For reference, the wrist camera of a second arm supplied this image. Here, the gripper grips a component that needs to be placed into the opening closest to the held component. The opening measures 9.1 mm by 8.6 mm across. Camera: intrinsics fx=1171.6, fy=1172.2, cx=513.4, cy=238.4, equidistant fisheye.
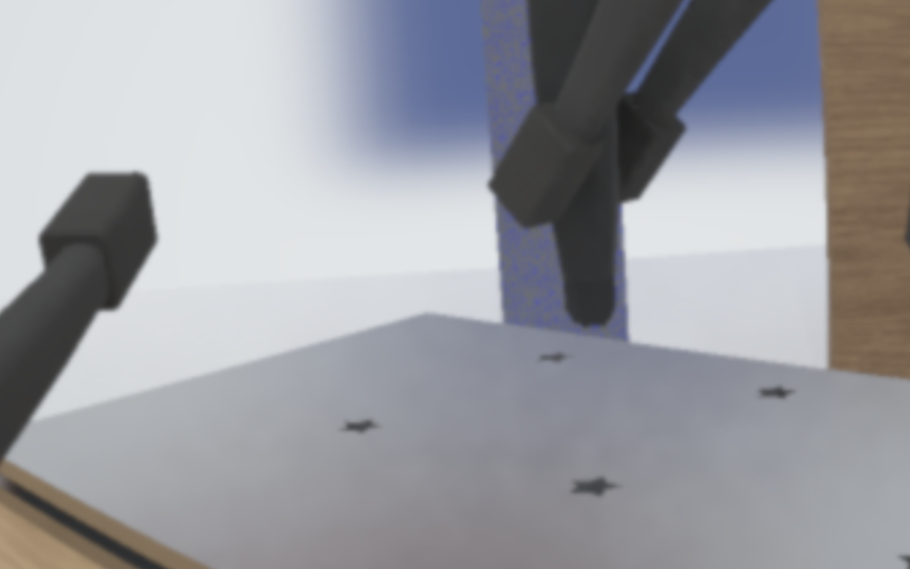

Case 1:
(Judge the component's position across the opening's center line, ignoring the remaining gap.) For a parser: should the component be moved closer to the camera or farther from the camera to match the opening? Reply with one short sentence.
It should be moved closer to the camera.
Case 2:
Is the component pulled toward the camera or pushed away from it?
pushed
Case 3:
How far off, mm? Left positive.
-1.3 mm
